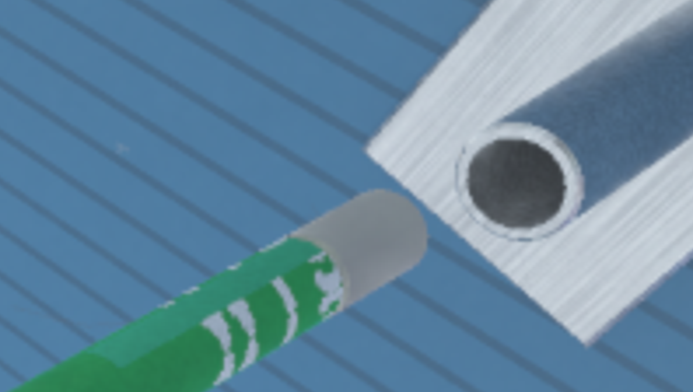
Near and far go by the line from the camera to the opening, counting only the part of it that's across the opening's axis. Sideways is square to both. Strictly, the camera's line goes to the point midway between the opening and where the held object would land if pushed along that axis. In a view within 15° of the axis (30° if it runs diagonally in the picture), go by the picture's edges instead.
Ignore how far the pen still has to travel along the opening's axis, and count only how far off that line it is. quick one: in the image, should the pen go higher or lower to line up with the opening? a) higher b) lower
b
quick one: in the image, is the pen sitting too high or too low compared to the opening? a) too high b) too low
a
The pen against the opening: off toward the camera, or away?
toward the camera
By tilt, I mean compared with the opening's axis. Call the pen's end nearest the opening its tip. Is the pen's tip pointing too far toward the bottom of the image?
Yes
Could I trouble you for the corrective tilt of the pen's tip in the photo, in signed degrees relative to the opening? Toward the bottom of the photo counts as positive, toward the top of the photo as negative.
-1.9°
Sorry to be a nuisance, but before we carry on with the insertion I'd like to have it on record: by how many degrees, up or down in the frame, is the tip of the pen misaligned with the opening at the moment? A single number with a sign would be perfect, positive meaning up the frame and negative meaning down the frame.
-1.9°
